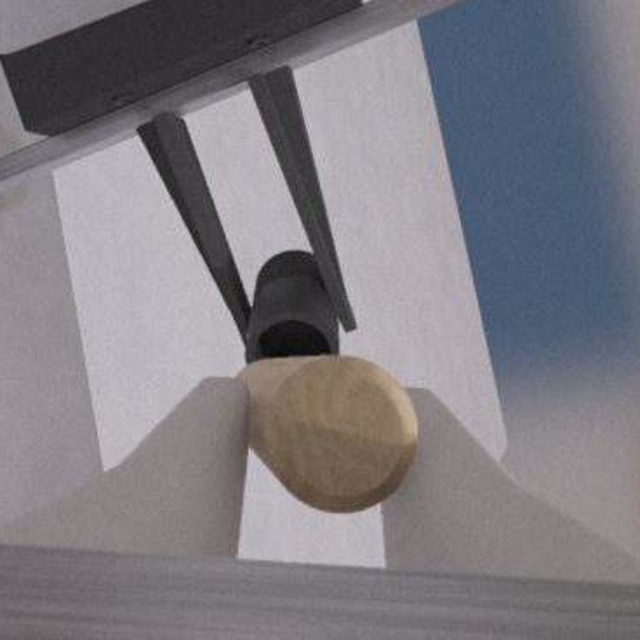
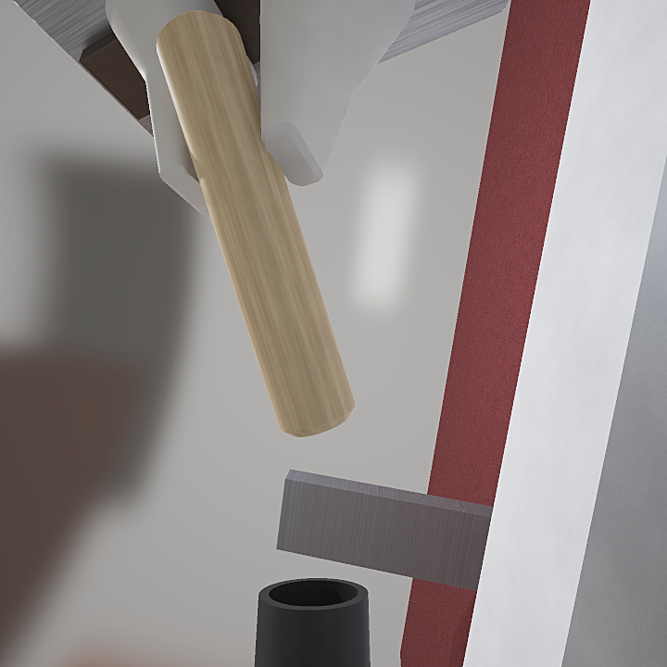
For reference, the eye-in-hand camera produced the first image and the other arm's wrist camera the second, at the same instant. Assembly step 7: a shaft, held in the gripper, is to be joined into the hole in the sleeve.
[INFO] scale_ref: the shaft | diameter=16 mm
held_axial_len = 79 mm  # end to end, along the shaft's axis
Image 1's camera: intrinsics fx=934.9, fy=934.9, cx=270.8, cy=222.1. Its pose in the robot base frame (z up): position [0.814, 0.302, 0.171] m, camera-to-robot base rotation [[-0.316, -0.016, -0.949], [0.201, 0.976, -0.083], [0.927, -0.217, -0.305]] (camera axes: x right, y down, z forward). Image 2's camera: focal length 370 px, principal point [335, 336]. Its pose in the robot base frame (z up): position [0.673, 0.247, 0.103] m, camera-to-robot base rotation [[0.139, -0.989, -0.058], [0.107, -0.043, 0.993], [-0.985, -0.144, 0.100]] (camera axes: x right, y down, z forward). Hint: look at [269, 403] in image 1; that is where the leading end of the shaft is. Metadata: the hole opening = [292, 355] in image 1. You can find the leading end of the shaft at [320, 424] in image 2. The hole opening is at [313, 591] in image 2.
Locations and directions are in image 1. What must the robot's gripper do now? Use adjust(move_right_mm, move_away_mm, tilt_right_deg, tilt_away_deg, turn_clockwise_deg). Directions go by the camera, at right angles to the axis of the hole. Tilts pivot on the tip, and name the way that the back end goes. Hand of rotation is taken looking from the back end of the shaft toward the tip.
adjust(3.9, 5.8, -6, 28, 0)
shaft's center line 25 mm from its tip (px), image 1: [284, 409]
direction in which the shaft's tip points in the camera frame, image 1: [-0.10, 0.15, 0.98]
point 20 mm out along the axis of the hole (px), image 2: [315, 479]
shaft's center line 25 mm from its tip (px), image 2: [282, 306]
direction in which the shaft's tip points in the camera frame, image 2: [0.30, 0.95, 0.05]
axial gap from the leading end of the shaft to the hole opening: 30.5 mm
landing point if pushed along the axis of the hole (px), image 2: [318, 603]
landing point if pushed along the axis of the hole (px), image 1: [275, 330]
